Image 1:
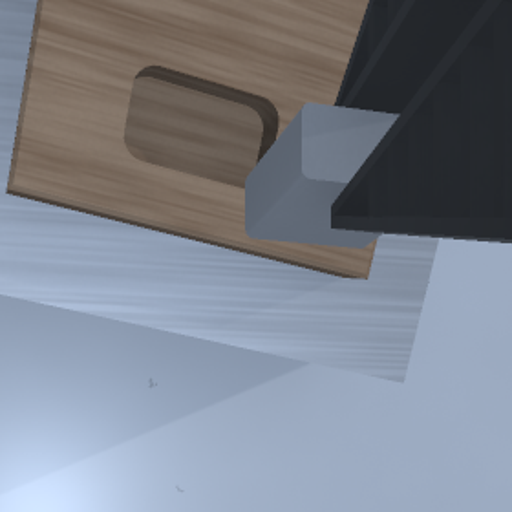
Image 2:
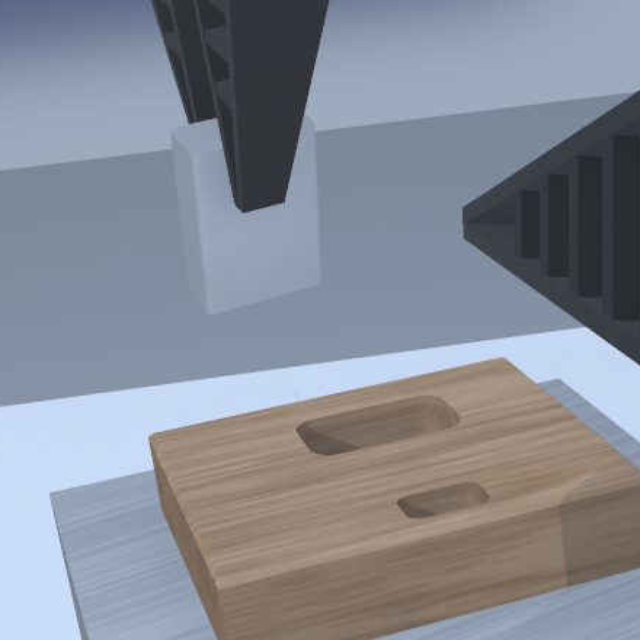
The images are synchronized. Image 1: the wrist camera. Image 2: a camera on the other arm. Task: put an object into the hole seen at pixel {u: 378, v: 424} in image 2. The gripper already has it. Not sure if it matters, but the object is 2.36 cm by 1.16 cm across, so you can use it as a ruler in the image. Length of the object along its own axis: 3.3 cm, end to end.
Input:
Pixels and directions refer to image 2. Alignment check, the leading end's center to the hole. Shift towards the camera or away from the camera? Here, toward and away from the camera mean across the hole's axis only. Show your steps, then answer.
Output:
Image 2: leading end at [255, 284], hole at [378, 424]
Image 1: leading end at [307, 212], hole at [202, 128]
Let g be the gap along the axis, d the offset away from image 2's camera, and s the offset to the right in image 2
s ≈ -19.9 mm
In image 2 it looks 29.0 mm out along the axis: 0.92 g + 0.4 d + 0.02 s = 29.0
In image 1 it looks 9.5 mm out along the axis: 0.21 g - 0.81 d - 0.54 s = 9.5
Solving: g = 28.1 mm, d = 8.8 mm
Final answer: Towards

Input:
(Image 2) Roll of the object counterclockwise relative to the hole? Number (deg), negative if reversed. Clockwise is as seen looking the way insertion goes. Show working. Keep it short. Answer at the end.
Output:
Across its leading end, its midline runs from [197, 300] to [311, 268]
Matched to the hole, that would run from [194, 296] to [314, 273]
So it's rolled about 9° counterclockwise
Final answer: +9

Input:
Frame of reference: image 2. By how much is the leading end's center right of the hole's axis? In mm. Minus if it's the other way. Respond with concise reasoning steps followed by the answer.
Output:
Leading end at [255, 284], hole at [378, 424]
Gap along the axis ≈ 28.1 mm
Pushed straight in, it lands at [275, 419]
Its miss has a component of 101.8 px left
Scale that way ≈ 5.12 px/mm
Offset = 101.8 / 5.12 = 19.9 mm
Final answer: -19.9

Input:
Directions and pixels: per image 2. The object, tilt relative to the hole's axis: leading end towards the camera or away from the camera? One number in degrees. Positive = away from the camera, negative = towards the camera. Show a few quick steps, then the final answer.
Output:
If it were straight, the object would be seen about 72° from end-on
It's seen about 58° from end-on
Its rear end leans 72 - 58 = 14° towards the camera, so its leading end points away from the camera
Final answer: +14
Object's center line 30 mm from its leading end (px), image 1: [368, 154]
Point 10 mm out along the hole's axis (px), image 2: [372, 376]
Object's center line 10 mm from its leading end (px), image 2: [251, 238]
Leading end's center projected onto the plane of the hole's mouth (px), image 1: [270, 217]
